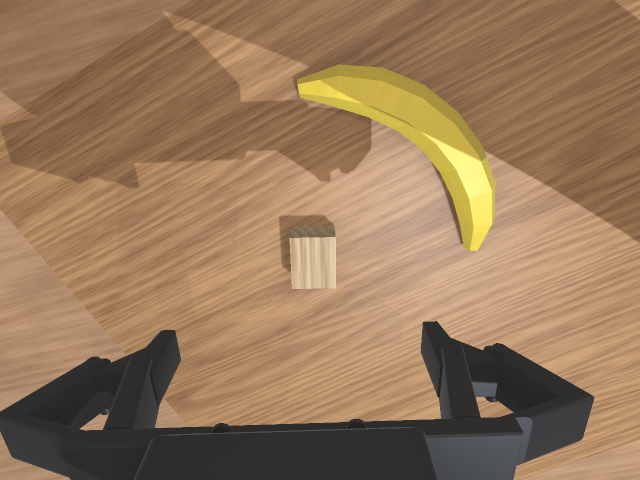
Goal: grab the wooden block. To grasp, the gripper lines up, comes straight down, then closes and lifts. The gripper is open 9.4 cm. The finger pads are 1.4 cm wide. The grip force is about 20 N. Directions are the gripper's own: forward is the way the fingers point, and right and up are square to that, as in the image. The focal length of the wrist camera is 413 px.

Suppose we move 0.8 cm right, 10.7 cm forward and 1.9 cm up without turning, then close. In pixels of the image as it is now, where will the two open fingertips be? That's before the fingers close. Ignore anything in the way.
(240, 209) and (394, 204)

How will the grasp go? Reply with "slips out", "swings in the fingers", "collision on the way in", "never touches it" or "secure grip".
never touches it
